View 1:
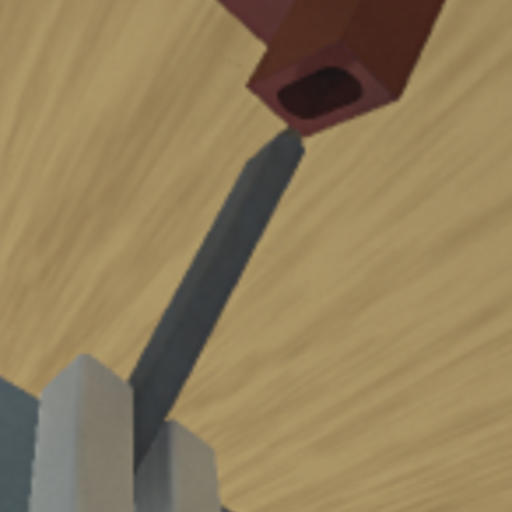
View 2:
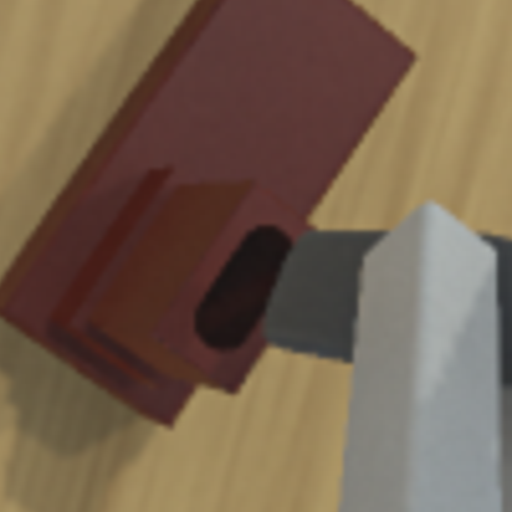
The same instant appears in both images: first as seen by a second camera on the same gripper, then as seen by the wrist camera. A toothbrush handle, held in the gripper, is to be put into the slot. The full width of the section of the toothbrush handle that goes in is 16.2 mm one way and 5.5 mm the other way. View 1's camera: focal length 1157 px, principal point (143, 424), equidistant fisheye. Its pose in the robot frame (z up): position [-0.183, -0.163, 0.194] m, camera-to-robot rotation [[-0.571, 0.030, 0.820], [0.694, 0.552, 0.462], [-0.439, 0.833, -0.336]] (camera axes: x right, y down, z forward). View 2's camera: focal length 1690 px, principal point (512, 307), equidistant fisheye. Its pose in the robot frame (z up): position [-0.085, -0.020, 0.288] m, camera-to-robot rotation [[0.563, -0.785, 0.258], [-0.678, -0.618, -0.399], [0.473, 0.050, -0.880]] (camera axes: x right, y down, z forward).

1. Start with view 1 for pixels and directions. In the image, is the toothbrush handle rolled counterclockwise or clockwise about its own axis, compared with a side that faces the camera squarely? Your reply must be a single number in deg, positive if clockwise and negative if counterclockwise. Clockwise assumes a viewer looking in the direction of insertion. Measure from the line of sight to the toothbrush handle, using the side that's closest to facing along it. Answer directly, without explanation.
13
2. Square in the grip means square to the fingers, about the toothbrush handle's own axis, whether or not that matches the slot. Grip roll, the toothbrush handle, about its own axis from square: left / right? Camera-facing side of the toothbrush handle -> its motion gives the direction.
Left
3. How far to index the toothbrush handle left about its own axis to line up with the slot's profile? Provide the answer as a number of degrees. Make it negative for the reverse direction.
-12
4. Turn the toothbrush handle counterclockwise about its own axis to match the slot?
No
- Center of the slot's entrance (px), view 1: (319, 93)
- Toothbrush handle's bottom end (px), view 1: (283, 141)
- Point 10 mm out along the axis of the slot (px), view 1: (297, 135)
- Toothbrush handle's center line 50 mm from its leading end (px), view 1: (152, 387)
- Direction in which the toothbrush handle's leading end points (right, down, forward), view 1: [0.44, -0.83, 0.34]
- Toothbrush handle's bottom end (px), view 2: (287, 288)
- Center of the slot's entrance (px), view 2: (245, 288)
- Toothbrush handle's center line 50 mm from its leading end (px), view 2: (457, 307)
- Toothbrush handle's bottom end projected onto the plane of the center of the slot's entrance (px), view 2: (256, 284)
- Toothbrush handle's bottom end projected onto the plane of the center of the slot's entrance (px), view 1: (309, 91)
